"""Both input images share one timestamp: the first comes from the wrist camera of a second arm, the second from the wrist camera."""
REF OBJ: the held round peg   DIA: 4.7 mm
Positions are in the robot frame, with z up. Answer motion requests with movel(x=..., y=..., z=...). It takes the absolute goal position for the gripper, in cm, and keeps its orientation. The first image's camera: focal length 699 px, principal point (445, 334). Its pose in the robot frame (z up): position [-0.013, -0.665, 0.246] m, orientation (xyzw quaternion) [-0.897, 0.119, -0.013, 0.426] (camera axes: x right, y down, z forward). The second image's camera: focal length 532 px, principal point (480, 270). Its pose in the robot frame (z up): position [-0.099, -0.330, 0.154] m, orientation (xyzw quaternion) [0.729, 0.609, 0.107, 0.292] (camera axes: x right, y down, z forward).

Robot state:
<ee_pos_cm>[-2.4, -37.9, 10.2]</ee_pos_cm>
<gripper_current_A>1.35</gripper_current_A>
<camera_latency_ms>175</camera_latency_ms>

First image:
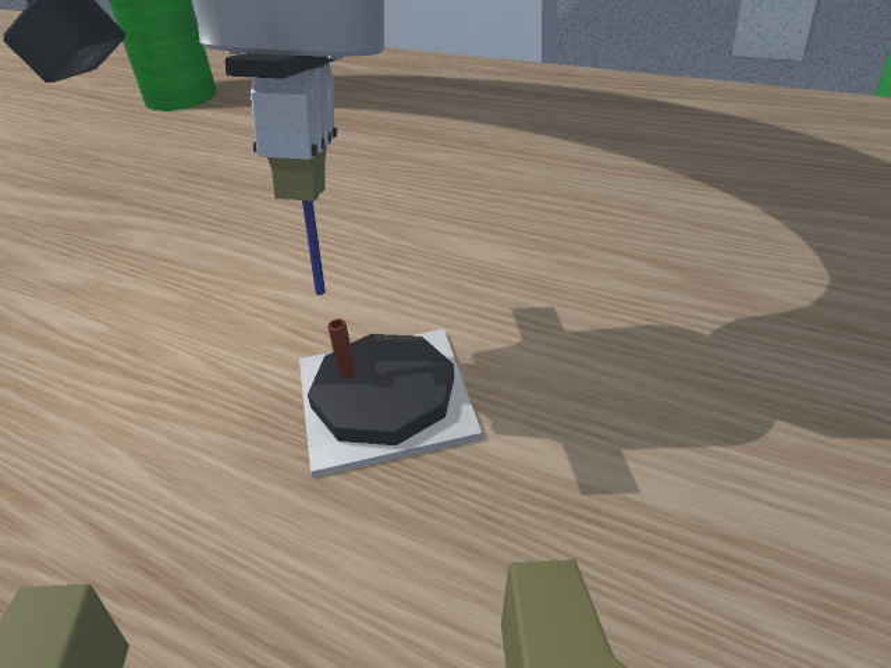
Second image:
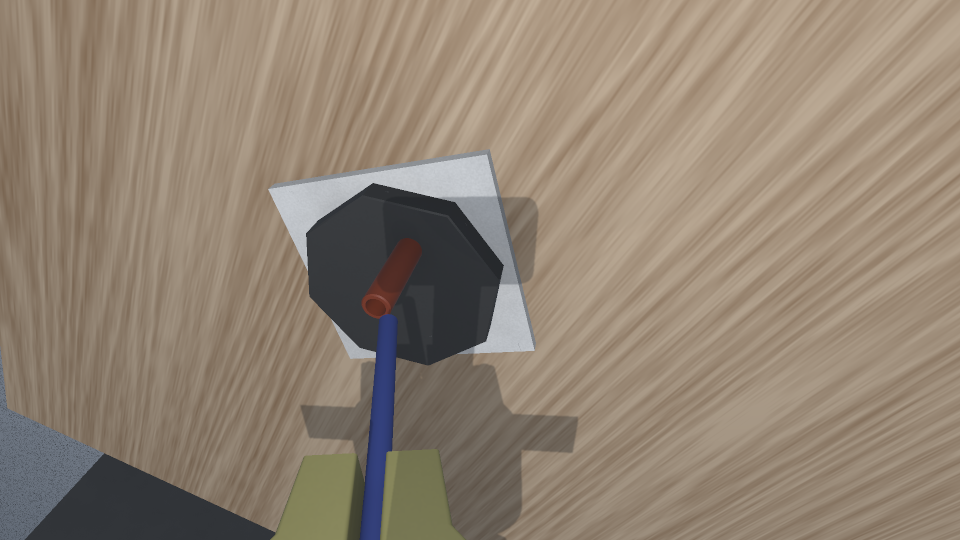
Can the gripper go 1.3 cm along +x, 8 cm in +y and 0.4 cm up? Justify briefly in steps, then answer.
Now at [-2.4, -37.9, 10.2]
Move by [1.3, 8.0, 0.4]
x: -2.4 + 1.3 = -1.1
y: -37.9 + 8.0 = -29.9
z: 10.2 + 0.4 = 10.6
Final answer: movel(x=-1.1, y=-29.9, z=10.6)

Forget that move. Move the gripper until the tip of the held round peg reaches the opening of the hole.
movel(x=-2.0, y=-38.9, z=9.0)
